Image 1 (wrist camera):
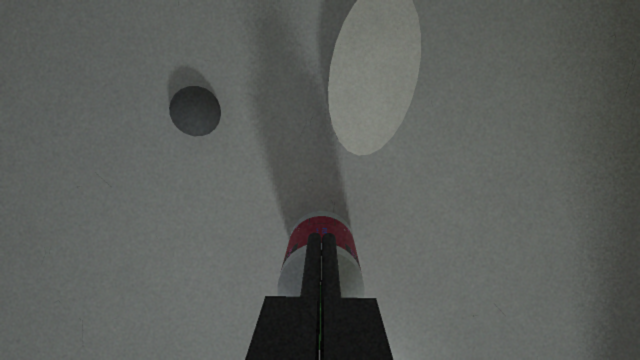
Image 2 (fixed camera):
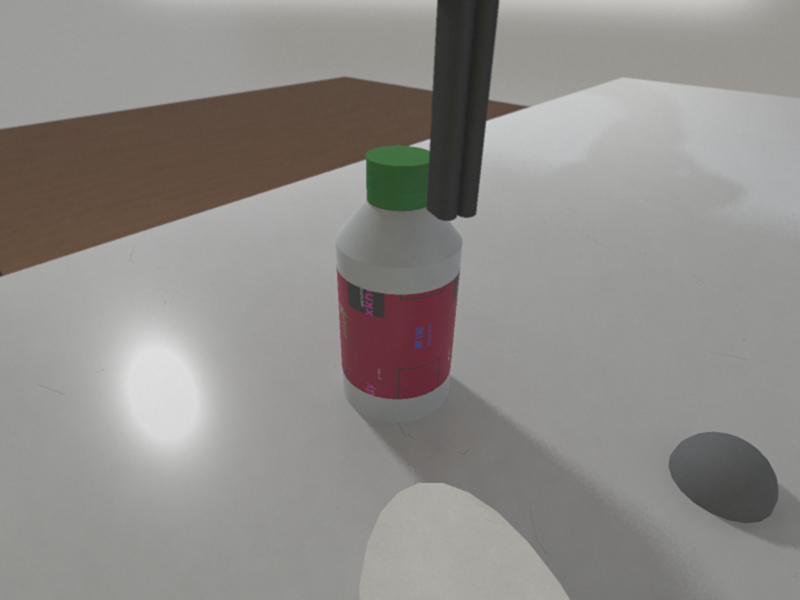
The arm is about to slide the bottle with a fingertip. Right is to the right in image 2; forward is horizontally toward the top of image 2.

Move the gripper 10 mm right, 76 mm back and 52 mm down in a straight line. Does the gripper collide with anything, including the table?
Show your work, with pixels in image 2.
Path of the gripper's tip: (451, 212) to (497, 503)
Height above the table: 112 mm to 60 mm
Nothing is in the way.
Answer: No.
